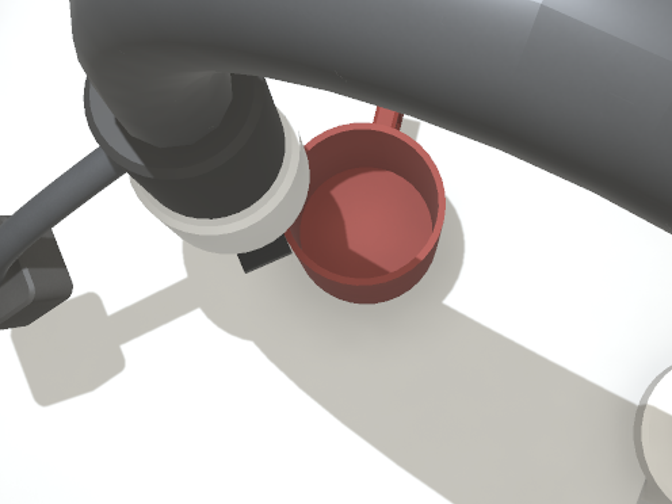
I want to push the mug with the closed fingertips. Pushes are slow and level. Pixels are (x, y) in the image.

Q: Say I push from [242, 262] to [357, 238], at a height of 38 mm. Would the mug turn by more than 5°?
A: Yes.
